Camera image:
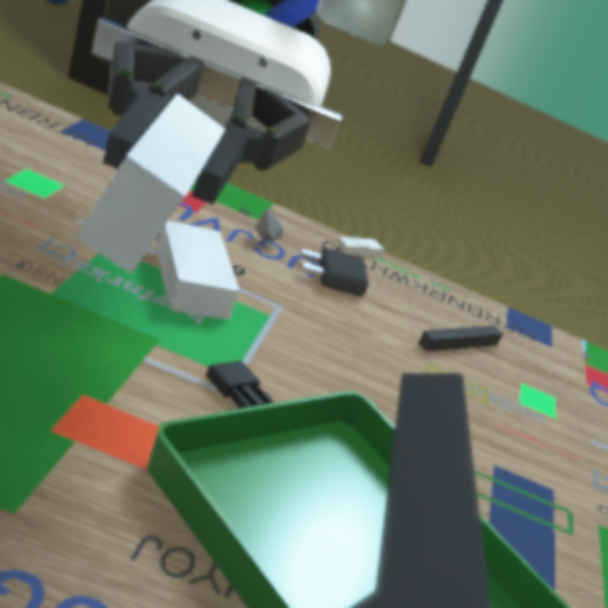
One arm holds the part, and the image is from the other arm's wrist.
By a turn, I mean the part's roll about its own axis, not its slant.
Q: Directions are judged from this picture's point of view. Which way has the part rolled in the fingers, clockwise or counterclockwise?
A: clockwise
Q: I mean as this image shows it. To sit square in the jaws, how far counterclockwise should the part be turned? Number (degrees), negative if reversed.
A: 17
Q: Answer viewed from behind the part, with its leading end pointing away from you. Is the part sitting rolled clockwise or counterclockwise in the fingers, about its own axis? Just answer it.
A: counterclockwise
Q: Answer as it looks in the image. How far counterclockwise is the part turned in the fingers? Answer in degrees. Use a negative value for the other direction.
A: -17
